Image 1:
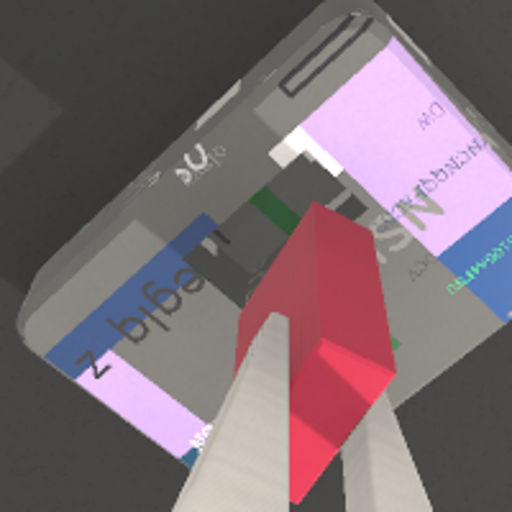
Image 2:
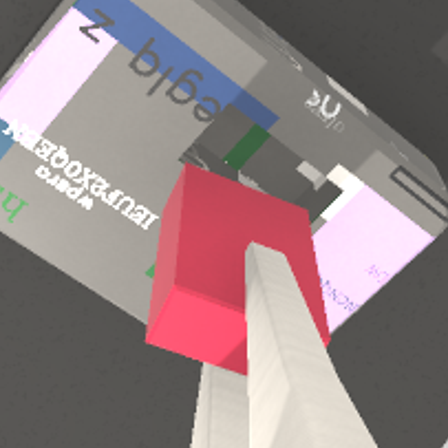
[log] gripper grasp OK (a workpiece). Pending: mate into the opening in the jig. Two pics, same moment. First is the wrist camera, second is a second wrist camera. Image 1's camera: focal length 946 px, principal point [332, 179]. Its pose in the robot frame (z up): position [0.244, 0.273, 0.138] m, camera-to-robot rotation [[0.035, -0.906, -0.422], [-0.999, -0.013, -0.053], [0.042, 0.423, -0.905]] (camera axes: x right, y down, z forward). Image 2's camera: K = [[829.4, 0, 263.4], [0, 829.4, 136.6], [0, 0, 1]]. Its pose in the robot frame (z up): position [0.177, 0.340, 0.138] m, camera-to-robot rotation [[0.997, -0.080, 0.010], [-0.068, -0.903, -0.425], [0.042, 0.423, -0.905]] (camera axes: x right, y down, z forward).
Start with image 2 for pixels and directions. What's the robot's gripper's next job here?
Roll the workpiece 16° clockwise, as seen from its rear end. Shift the workpiece 5 mm right and 5 mm toward the camera. Then slide it straight in.
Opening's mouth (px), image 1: [274, 234]
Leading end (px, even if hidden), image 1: [304, 272]
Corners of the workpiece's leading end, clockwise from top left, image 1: [314, 203], [367, 230], [294, 336], [243, 312]
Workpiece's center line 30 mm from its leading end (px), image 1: [308, 400]
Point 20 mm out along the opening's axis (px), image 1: [272, 307]
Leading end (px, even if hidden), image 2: [235, 208]
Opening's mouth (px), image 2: [262, 175]
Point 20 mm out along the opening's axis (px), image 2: [267, 238]
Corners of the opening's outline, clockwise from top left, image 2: [229, 102], [344, 191], [292, 242], [177, 159]
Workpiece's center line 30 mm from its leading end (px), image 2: [237, 319]
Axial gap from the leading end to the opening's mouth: 3 mm
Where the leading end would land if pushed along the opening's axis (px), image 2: [235, 201]
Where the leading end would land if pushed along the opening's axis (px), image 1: [304, 263]
